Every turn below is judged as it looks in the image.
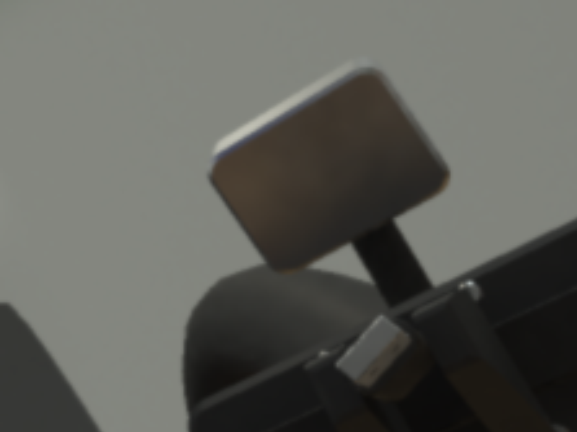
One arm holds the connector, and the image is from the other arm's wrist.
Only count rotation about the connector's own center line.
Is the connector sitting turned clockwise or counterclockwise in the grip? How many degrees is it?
21.9° counterclockwise
